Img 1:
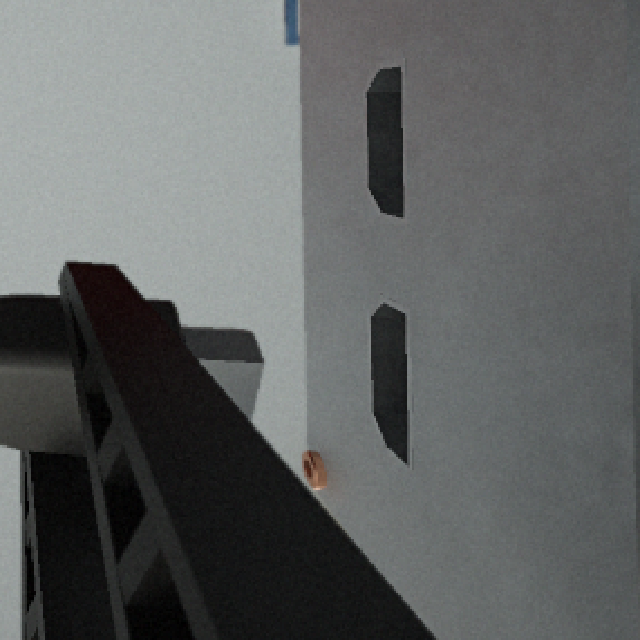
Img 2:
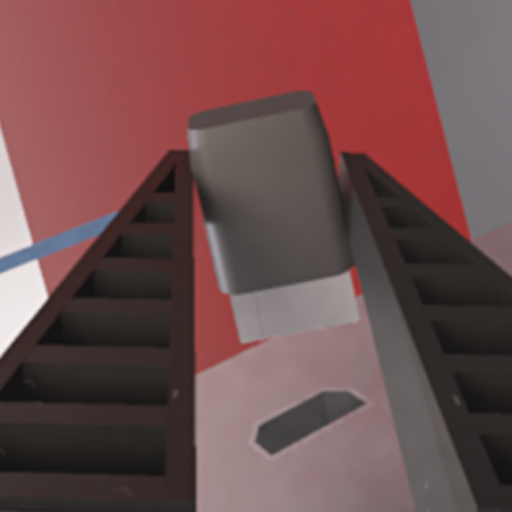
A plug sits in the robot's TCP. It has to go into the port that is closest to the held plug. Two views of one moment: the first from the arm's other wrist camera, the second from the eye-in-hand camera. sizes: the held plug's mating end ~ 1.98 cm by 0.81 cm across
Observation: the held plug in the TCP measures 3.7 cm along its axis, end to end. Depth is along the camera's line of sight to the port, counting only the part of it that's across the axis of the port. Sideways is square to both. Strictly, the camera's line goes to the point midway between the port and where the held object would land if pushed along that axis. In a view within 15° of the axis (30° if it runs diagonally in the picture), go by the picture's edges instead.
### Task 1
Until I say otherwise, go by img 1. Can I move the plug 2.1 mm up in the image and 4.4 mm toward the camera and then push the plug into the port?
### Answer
No. That move goes the wrong way. Twist the plug 30 degrees counterclockwise, as seen from its tail end. Move the plug 2.1 mm up in the image and 4.4 mm away from the camera. Then push it straight in.
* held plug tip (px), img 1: (246, 386)
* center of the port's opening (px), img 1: (389, 376)
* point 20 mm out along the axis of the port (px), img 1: (238, 370)
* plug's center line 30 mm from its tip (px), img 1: (28, 372)
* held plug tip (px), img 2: (298, 321)
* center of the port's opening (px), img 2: (305, 418)
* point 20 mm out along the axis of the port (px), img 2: (284, 314)
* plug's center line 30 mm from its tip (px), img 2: (260, 152)
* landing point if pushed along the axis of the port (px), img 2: (320, 431)
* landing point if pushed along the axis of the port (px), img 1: (409, 394)
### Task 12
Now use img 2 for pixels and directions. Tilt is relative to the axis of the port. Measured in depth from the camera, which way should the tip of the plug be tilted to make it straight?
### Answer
Away from the camera
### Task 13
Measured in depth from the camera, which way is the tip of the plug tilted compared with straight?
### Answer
Toward the camera
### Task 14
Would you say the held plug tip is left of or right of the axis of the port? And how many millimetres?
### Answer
right, 2.1 mm
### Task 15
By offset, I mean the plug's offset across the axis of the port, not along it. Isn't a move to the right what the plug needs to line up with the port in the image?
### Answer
No
